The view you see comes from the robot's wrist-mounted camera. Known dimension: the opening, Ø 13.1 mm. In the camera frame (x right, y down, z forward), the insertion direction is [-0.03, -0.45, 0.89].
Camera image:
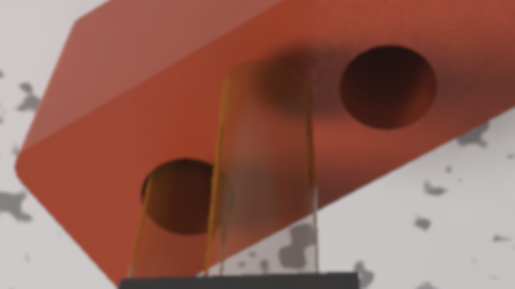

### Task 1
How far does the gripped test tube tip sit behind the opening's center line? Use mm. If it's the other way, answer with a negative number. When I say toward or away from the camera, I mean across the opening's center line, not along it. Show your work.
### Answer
Tip at (266, 93), opening at (388, 88)
Gap along the axis ≈ 3.0 mm
Pushed straight in, it lands at (267, 82)
Its miss has a component of 10.5 px toward the viewer
Scale that way ≈ 6.58 px/mm
Offset = 10.5 / 6.58 = 1.6 mm
Answer: -1.6
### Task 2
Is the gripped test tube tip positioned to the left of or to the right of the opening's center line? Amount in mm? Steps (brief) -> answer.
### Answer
Tip at (266, 93), opening at (388, 88)
Gap along the axis ≈ 3.0 mm
Pushed straight in, it lands at (267, 82)
Its miss has a component of 120.8 px to the left
Scale that way ≈ 7.55 px/mm
Offset = 120.8 / 7.55 = 16.0 mm
Answer: Left, 16.0 mm
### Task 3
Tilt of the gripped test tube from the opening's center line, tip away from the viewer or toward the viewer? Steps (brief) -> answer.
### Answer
Tip at (266, 93)
30 mm back along its center line: (262, 243)
If it were straight, that would be at (258, 234)
The difference has a component of 9.1 px away from the viewer
At about 7.67 px/mm, that's 9.1 / 7.67 = 1.2 mm
Its rear end leans asin(1.2 / 30) = 2° that way, so its tip points toward the viewer
Answer: Toward
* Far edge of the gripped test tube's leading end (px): (268, 127)
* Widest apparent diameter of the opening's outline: 98 px
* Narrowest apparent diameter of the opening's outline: 85 px
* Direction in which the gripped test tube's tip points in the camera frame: [-0.04, -0.48, 0.88]
